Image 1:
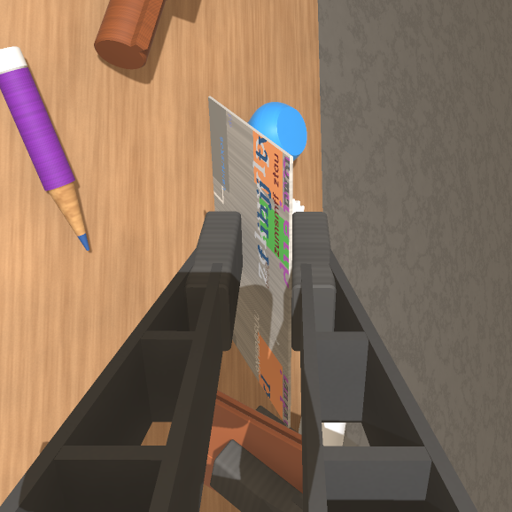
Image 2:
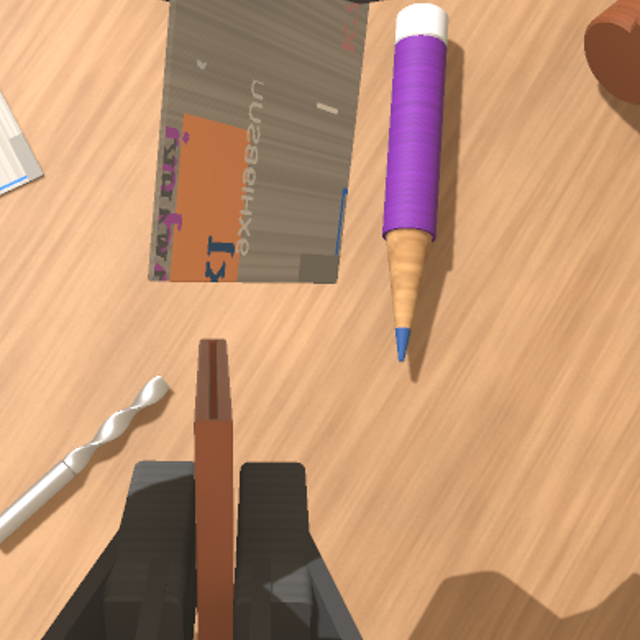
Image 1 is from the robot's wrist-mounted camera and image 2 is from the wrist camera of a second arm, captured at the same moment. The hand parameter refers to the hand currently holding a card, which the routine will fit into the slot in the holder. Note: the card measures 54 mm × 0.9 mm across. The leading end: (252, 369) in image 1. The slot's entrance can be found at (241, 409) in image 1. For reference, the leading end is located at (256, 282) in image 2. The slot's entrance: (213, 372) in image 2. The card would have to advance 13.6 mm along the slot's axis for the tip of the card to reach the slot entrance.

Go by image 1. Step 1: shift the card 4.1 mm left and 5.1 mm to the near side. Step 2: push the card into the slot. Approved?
Not yet. Tilt the card's rear end 7° to the near side, pivoting on its leading end. Turn it 32° counterclockwise, as seen from its rear end. Then make that move, and push it straight in.

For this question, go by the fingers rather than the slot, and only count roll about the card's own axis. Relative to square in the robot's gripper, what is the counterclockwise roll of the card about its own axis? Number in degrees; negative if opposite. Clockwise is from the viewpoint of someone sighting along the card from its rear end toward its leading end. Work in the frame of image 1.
27
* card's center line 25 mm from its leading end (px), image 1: (250, 308)
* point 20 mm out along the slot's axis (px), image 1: (239, 369)
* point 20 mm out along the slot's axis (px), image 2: (211, 238)
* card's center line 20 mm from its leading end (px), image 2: (270, 143)
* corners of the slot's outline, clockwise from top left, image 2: (209, 341), (216, 341), (218, 416), (208, 416)
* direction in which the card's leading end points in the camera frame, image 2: [-0.11, 0.97, 0.20]
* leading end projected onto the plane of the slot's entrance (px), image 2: (256, 372)
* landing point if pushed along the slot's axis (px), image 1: (253, 395)
